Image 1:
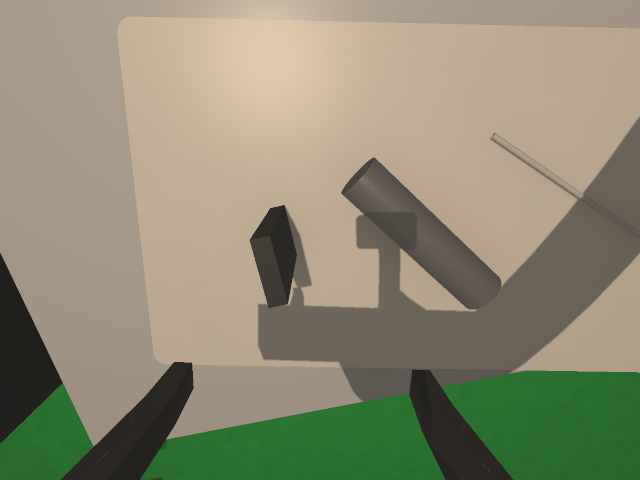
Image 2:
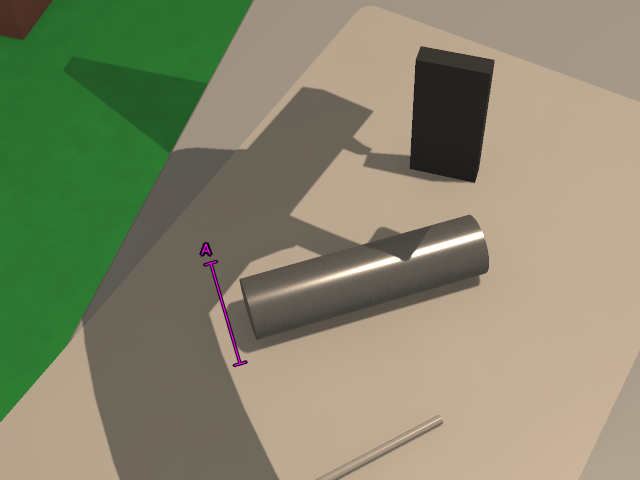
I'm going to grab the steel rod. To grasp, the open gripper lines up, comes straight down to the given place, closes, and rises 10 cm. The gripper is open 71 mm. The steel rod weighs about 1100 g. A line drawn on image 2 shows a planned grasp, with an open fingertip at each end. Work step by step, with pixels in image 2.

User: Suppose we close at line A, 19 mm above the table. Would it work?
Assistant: Open fingertips: (210, 263) and (240, 363)
Way in: clear.
Between the pads: nothing. They close 8 mm to the side of it.
Answer: No
